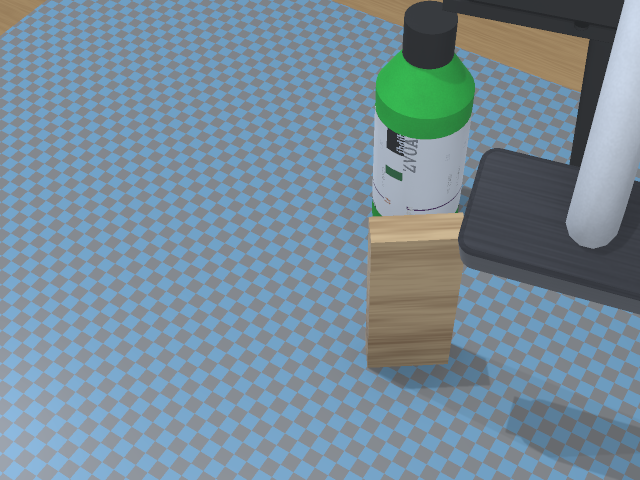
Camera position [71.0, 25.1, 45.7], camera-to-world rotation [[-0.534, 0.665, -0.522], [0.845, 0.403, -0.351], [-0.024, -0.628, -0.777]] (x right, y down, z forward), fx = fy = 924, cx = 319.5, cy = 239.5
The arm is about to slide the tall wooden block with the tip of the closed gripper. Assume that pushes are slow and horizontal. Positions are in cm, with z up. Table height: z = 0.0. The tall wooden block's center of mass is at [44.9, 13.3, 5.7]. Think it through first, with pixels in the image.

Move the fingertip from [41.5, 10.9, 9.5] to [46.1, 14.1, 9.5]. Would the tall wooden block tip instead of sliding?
Center of mass: [411, 296]
Path: [406, 190] to [418, 275]
The push is 9.5 cm up, and the edge of the base is 0.8 cm past the center of mass.
Tipping takes table friction over about 0.1, and most tables have more.
Answer: Yes
